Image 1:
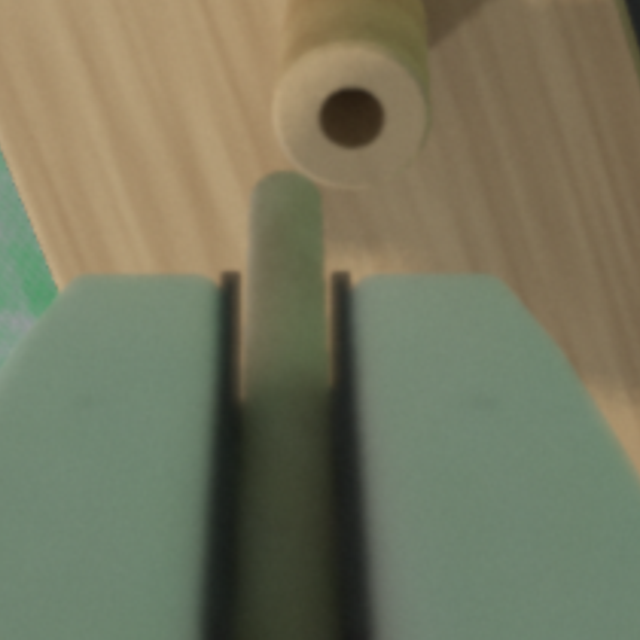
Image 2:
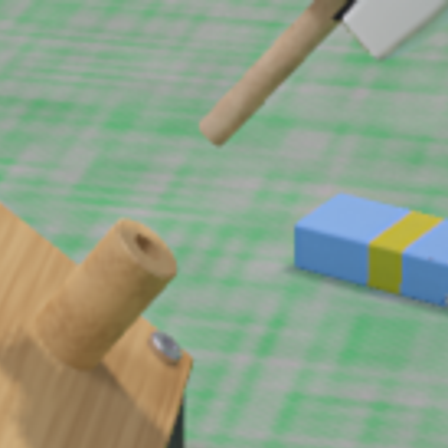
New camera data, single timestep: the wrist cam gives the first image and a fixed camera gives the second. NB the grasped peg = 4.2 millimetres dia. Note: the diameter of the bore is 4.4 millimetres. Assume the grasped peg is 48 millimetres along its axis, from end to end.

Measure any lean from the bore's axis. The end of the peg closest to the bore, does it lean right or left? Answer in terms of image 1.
It leans left.

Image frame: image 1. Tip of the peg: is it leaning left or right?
Left.

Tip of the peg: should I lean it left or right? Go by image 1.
Right.

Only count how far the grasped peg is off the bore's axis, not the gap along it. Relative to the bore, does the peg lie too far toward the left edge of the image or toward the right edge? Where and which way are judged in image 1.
It lies too far toward the left edge.

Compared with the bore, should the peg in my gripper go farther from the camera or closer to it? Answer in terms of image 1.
It should go farther from the camera.

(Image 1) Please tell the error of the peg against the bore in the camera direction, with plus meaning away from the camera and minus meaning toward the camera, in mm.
-1.1 mm

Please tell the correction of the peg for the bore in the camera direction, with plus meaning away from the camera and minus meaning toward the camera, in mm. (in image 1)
+1.1 mm
